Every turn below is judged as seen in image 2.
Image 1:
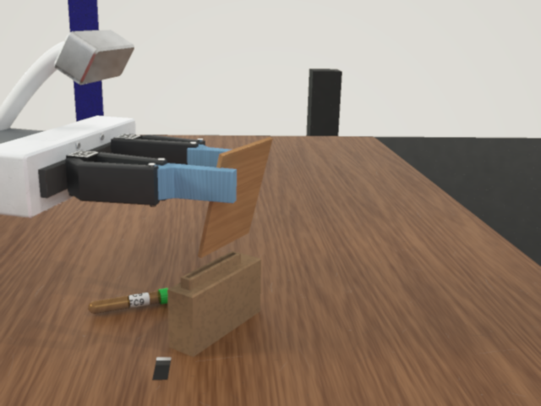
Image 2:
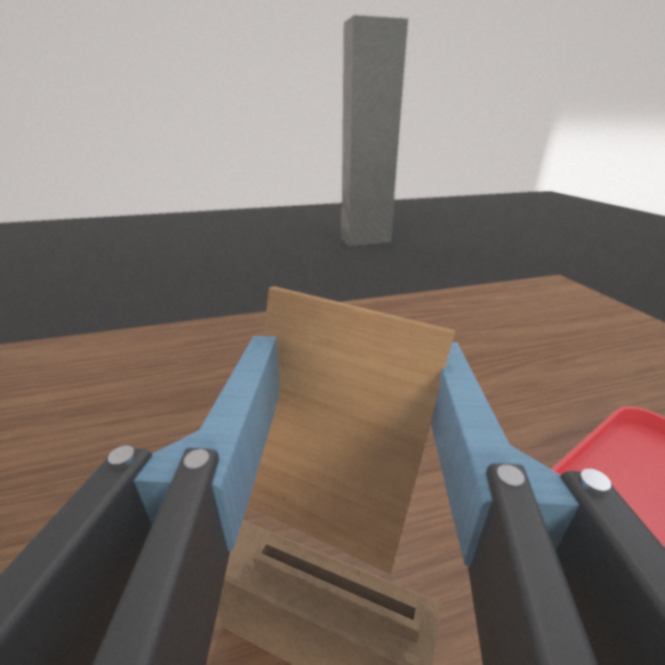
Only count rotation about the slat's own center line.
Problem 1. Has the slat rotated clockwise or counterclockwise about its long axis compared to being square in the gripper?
Clockwise
